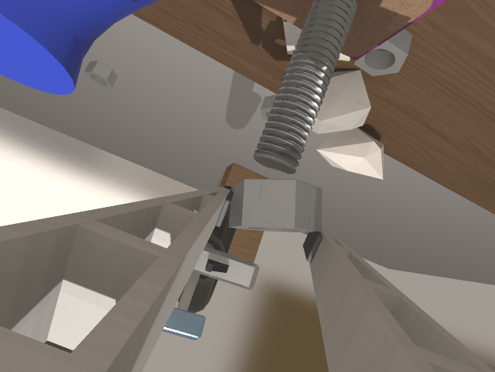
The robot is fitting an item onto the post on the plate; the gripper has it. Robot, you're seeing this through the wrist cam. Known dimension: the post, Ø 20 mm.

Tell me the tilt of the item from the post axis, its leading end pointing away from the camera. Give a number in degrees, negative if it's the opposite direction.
3

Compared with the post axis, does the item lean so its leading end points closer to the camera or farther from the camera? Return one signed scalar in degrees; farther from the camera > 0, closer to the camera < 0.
3

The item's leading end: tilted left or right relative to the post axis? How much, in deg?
Left, 18°

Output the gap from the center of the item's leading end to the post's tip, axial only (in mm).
8.8 mm

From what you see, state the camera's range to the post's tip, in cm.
13.0 cm

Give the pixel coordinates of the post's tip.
(273, 165)

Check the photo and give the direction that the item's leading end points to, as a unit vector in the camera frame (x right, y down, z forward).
[0.06, -0.98, 0.19]

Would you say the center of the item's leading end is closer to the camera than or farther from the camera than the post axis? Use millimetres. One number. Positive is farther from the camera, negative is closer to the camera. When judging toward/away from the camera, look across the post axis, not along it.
-2.7

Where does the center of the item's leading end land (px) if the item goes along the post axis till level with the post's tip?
(282, 167)

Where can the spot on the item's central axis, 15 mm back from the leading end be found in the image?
(273, 224)

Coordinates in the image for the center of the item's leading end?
(275, 187)
